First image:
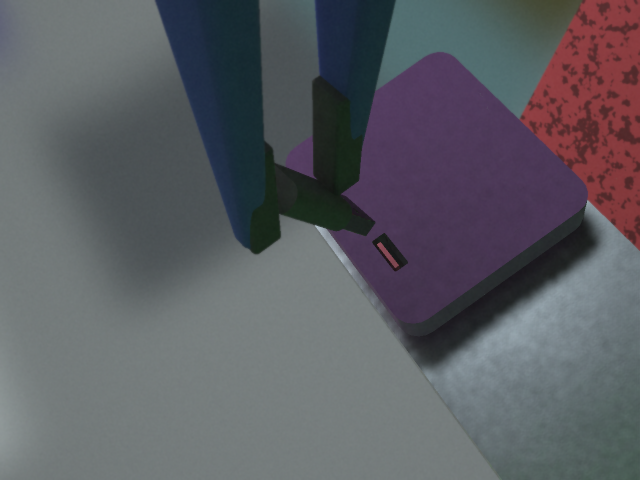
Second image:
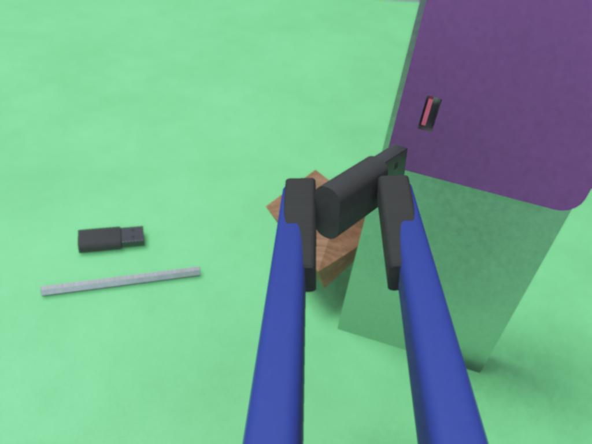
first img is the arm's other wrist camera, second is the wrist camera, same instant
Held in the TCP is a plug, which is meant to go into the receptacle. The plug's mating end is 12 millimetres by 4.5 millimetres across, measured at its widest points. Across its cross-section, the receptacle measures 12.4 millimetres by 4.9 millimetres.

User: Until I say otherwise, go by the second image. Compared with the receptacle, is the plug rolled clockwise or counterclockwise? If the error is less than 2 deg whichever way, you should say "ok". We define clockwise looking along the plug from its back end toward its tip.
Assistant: Counterclockwise

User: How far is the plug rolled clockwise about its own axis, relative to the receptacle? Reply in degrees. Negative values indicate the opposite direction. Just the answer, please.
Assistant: -9

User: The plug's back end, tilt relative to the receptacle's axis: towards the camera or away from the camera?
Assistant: Towards

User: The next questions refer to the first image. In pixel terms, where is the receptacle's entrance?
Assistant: [389, 252]

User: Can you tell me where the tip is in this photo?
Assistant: [356, 216]

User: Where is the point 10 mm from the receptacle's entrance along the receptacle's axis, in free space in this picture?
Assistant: [384, 238]

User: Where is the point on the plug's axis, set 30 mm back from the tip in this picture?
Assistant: [283, 190]

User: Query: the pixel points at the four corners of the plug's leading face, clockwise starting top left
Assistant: [346, 195], [376, 222], [366, 237], [336, 210]

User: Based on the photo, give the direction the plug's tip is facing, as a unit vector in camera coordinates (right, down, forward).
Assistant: [0.57, 0.16, 0.81]

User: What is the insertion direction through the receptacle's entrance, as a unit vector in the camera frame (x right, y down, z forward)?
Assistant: [0.24, 0.39, 0.89]

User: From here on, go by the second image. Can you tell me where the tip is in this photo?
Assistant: [398, 164]

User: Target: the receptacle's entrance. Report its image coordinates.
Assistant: [429, 114]

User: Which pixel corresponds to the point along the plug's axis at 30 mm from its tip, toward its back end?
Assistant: [335, 207]

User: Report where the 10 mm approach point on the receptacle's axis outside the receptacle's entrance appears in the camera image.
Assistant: [425, 128]

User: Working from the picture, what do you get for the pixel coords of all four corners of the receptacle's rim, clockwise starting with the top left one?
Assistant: [427, 95], [442, 98], [431, 132], [417, 128]

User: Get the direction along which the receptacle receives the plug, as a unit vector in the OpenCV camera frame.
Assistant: [0.28, -0.60, 0.75]

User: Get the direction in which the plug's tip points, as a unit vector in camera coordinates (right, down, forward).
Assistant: [0.63, -0.42, 0.65]

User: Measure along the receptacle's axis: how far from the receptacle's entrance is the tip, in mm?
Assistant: 32.8 mm

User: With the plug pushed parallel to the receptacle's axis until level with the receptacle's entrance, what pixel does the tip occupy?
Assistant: [414, 111]

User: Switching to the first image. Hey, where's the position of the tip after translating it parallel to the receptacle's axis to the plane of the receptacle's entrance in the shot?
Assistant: [377, 262]
